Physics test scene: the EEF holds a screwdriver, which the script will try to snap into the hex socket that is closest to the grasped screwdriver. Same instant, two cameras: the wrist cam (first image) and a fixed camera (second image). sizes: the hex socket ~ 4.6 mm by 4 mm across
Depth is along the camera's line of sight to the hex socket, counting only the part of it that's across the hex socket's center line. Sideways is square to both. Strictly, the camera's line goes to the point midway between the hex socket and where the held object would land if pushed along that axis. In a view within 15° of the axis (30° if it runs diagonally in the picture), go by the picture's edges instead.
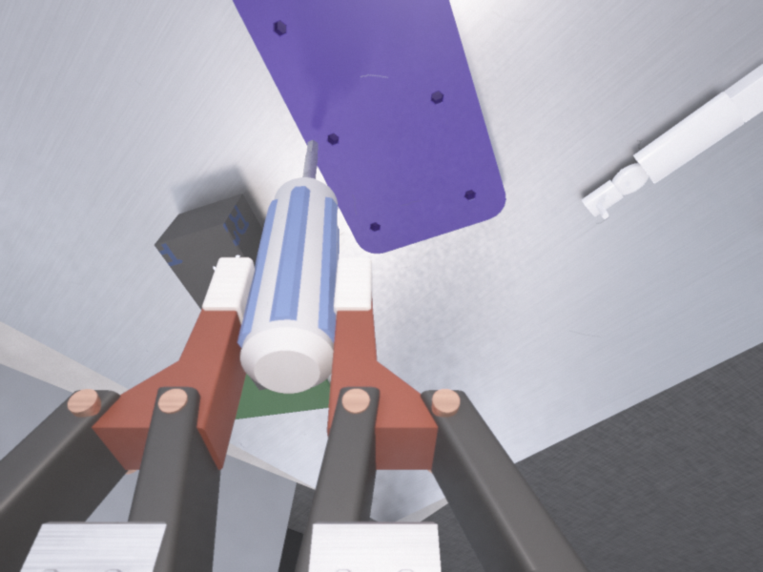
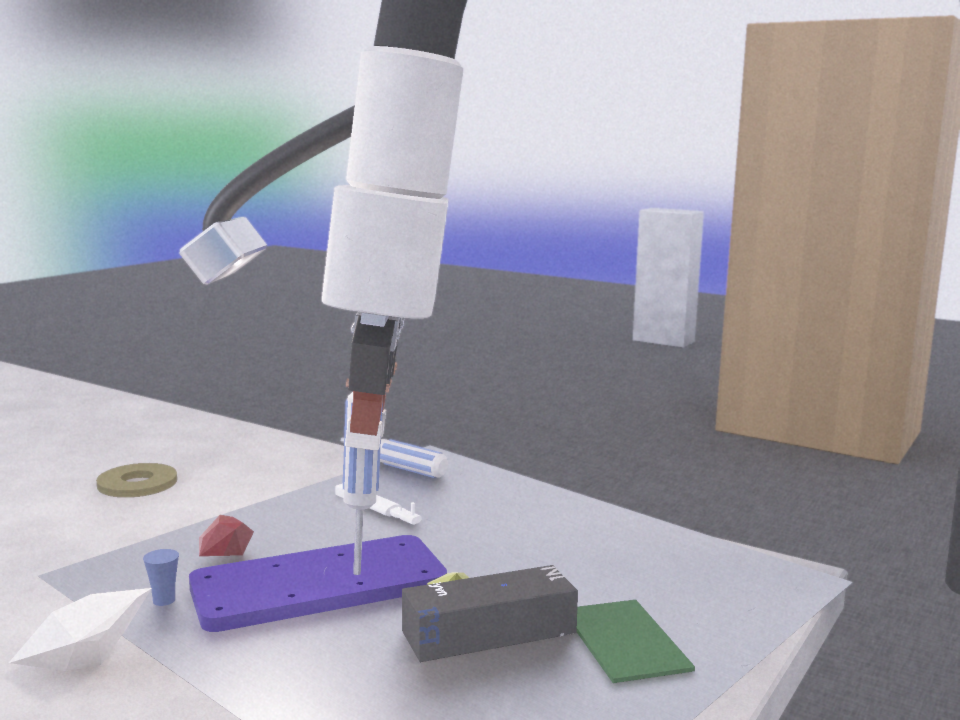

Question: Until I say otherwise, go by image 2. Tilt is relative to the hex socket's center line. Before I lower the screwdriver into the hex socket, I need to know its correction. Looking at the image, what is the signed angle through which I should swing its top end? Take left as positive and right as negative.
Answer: 3.3°
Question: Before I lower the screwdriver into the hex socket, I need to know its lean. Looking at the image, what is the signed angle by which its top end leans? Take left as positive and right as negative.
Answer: -3.3°
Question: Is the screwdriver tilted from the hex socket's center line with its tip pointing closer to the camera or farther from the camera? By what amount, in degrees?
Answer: 6.3 degrees closer
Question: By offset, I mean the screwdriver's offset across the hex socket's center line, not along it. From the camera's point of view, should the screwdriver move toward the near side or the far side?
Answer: Toward the far side.
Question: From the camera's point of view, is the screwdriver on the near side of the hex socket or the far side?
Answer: The near side.
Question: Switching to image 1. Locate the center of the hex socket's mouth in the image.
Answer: (333, 139)
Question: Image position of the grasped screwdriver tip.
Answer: (312, 145)
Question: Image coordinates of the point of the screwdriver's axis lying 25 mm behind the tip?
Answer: (309, 177)
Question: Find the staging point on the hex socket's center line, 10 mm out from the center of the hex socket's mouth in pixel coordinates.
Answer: (329, 149)
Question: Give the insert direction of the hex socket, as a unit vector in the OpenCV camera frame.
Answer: [0.05, -0.60, 0.80]
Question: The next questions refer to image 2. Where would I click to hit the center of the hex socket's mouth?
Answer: (360, 582)
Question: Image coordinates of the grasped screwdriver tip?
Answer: (356, 574)
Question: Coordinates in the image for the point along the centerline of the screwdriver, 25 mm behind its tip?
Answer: (358, 532)
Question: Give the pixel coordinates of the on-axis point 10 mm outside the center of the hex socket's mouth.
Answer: (359, 567)
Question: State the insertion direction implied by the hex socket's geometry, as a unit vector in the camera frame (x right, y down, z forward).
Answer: [-0.01, 0.97, 0.24]
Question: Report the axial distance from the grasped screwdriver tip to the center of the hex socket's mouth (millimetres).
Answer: 8.7
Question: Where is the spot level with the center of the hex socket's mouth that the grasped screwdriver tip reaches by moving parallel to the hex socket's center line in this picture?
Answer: (357, 587)
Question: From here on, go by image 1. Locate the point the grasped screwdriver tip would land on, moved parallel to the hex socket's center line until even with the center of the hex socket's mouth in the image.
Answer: (316, 136)
